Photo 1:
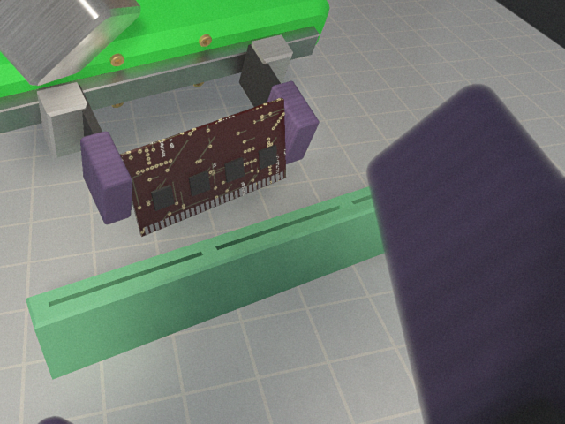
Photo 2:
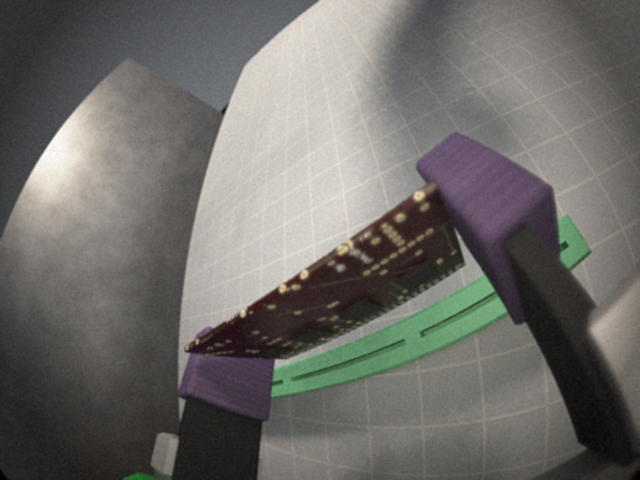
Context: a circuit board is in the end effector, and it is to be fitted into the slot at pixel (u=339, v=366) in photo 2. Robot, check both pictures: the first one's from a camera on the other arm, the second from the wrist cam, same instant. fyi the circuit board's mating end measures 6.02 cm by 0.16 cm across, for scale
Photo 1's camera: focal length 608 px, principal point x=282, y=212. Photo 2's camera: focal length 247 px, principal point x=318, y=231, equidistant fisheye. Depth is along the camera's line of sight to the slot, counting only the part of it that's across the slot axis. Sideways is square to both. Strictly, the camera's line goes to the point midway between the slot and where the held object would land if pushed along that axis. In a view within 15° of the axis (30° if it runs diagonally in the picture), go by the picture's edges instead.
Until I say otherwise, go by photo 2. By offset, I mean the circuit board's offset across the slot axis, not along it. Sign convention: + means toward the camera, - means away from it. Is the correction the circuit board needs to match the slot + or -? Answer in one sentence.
The correction is -.

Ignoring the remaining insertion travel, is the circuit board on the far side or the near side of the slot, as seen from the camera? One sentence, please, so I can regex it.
It is on the near side.

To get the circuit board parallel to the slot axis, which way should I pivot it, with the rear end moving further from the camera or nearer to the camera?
Further

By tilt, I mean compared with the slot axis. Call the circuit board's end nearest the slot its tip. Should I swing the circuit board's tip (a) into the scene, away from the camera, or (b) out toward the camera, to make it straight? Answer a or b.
b

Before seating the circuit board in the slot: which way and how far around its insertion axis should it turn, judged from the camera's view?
clockwise 3.4°
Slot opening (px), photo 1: x=281, y=226
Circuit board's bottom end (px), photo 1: x=216, y=205
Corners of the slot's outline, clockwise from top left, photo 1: x=215, y=246, x=339, y=205, x=342, y=208, x=218, y=250
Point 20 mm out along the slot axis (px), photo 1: x=282, y=190
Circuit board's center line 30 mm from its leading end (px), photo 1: x=208, y=139
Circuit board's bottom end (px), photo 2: x=364, y=321
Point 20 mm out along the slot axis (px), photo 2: x=307, y=370
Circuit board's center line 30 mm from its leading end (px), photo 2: x=287, y=306
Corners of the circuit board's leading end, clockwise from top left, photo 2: x=288, y=354, x=459, y=262, x=462, y=267, x=289, y=358
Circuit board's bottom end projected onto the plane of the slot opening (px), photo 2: x=402, y=323
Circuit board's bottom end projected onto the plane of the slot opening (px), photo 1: x=219, y=259

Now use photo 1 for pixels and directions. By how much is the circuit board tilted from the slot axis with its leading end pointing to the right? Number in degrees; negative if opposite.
3.2
